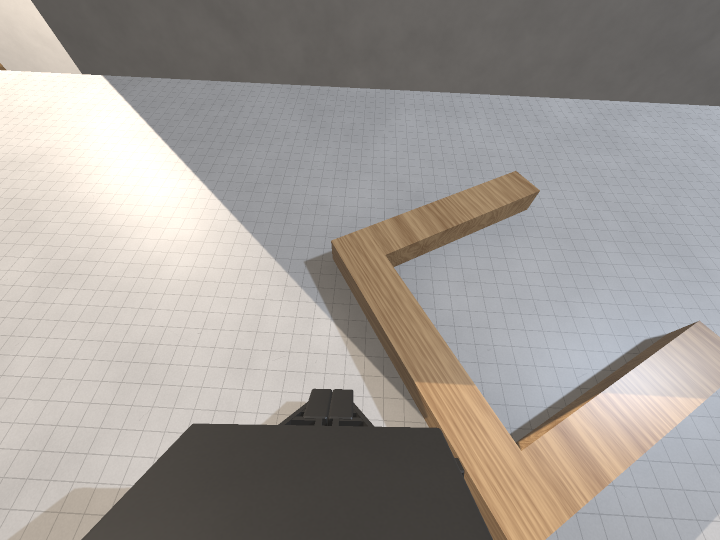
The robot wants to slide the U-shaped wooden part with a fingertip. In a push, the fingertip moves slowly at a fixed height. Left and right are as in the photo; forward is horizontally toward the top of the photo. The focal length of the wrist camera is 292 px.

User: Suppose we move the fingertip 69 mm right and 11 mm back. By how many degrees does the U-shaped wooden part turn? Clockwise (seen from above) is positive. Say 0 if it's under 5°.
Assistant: -13

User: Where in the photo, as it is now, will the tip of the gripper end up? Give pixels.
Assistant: [478, 422]

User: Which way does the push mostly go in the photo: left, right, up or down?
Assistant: right

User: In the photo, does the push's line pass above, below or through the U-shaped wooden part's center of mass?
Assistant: Below it

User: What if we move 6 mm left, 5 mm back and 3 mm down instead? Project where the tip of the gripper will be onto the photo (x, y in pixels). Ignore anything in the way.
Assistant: [319, 408]

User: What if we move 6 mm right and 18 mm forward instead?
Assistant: [346, 359]

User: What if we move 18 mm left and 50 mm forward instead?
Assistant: [306, 303]

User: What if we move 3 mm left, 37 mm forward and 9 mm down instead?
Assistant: [331, 331]

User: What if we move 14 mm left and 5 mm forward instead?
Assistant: [305, 386]

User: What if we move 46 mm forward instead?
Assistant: [336, 310]
